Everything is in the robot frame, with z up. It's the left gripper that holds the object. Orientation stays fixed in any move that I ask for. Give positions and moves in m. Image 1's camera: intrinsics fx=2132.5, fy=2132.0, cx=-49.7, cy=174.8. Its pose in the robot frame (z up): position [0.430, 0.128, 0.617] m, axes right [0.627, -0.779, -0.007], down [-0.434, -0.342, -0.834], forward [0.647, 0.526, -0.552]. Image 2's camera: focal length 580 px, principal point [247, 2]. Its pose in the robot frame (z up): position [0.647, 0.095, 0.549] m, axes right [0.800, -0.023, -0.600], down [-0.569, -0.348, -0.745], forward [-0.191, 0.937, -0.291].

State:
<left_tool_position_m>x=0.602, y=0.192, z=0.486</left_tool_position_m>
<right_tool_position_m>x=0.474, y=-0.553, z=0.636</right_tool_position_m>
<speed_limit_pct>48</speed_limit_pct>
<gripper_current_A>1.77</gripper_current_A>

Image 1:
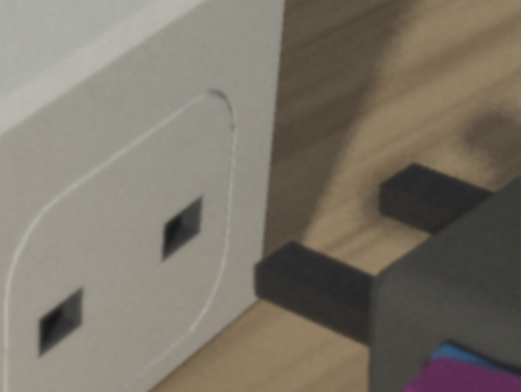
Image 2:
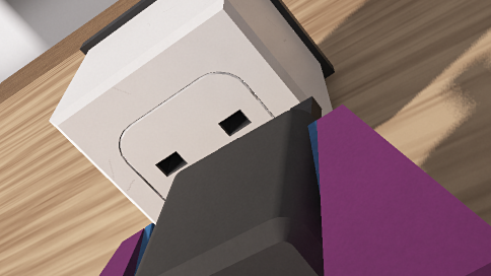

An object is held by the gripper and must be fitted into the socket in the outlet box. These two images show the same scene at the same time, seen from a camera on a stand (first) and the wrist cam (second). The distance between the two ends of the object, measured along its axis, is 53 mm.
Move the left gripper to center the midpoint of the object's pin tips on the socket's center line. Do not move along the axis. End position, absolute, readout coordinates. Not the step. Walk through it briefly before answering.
Now at x=0.602, y=0.192, z=0.486
Move by x=-0.022, y=0.000, z=0.000
x: 0.602 - 0.022 = 0.580
y: 0.192 + 0.000 = 0.192
z: 0.486 + 0.000 = 0.486
Answer: x=0.580, y=0.192, z=0.486
